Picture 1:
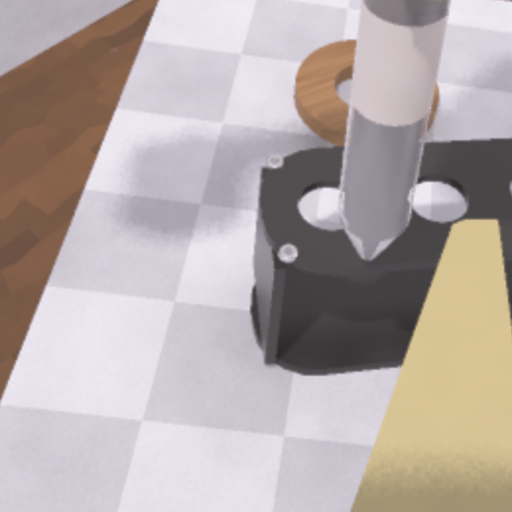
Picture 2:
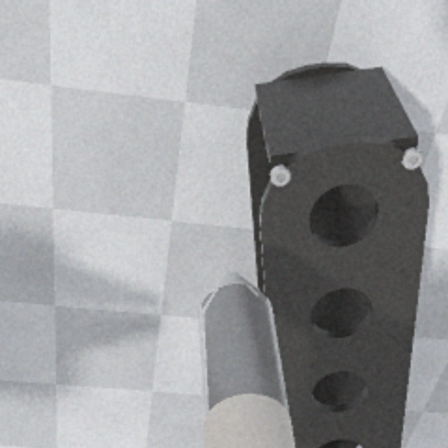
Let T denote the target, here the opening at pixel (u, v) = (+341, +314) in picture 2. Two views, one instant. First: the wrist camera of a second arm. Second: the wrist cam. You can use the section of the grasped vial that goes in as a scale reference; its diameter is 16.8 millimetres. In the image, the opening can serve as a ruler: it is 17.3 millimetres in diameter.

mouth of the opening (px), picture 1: (438, 197)
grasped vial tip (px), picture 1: (367, 253)
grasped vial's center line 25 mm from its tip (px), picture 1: (378, 182)
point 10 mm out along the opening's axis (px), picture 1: (444, 173)
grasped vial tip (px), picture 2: (231, 278)
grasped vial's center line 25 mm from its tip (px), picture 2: (238, 342)
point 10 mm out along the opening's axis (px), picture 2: (347, 336)
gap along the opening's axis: 16.6 mm
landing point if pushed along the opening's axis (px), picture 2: (227, 241)
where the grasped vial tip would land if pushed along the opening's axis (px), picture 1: (359, 295)
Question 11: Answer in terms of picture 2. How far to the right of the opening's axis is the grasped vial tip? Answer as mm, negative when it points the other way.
-25.9
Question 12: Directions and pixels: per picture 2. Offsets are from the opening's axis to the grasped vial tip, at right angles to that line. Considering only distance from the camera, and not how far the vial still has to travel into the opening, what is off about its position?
It is too close to the camera
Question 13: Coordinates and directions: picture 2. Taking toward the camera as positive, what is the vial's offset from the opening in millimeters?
30.9 mm
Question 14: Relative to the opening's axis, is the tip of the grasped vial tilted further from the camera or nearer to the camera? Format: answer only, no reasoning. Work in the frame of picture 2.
further
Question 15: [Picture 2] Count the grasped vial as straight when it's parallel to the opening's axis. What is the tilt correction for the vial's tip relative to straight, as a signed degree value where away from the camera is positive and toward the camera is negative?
-2°
